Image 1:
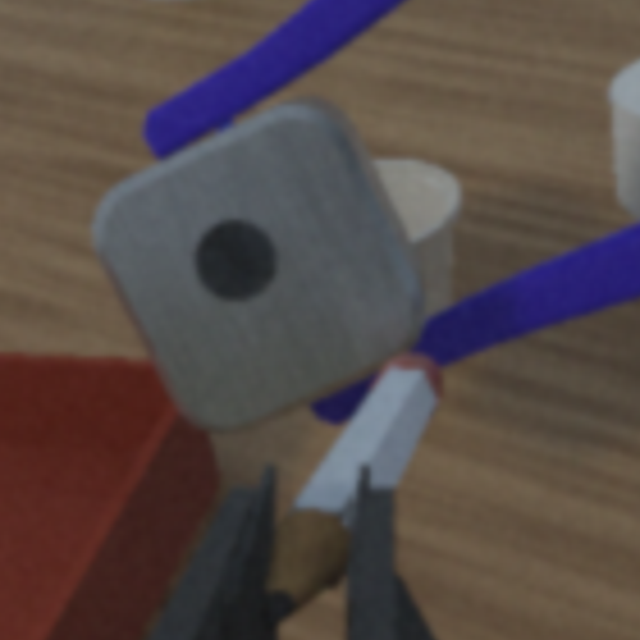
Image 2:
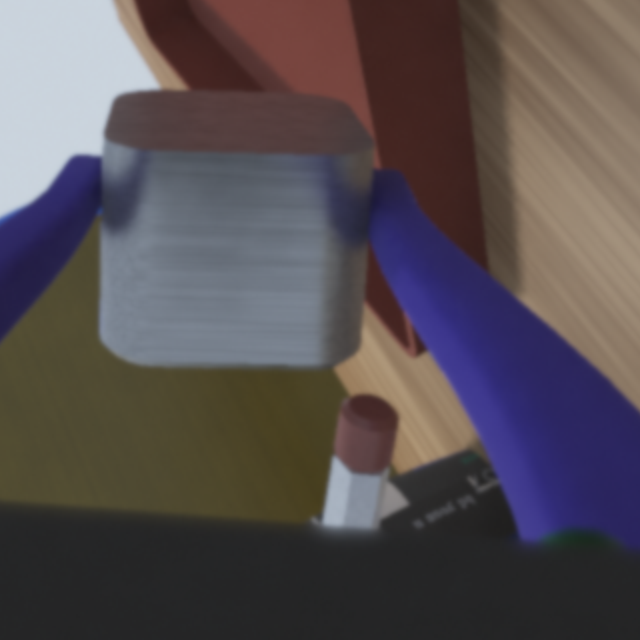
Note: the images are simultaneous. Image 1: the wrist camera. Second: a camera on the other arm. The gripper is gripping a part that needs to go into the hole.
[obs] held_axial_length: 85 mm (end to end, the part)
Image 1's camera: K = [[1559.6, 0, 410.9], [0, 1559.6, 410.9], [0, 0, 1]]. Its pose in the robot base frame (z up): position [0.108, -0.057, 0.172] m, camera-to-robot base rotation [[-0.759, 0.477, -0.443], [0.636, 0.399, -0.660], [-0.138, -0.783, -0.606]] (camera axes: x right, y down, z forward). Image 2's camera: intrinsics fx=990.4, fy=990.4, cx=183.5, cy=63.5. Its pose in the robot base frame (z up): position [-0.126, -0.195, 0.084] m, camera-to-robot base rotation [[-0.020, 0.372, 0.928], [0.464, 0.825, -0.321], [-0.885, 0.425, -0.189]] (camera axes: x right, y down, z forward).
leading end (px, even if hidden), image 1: (412, 383)
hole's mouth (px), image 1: (235, 261)
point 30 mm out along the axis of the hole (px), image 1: (205, 299)
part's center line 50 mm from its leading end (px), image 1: (346, 493)
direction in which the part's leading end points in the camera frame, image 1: [0.13, -0.23, 0.97]
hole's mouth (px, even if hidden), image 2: (206, 308)
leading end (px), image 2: (371, 407)
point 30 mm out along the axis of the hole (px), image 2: (200, 486)
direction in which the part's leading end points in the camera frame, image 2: [0.09, -0.95, -0.30]
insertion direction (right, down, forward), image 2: [0.03, -0.98, -0.19]
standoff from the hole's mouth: 7.4 mm
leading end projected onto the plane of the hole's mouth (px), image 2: (374, 358)
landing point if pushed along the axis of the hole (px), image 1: (412, 371)
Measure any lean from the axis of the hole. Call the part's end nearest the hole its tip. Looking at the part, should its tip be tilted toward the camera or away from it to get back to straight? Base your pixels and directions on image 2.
away
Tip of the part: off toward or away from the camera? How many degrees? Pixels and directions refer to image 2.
Toward, 6°
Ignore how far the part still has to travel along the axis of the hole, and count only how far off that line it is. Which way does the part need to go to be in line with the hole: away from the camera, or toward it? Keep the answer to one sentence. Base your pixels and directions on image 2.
It needs to go away from the camera.
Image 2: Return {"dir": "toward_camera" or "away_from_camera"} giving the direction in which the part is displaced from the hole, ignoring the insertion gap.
{"dir": "toward_camera"}
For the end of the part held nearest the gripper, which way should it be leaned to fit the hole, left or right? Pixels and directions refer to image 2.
right
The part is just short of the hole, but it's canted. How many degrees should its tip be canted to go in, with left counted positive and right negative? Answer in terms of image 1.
+7°
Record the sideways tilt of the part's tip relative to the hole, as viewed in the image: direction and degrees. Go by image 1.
Right, 7°
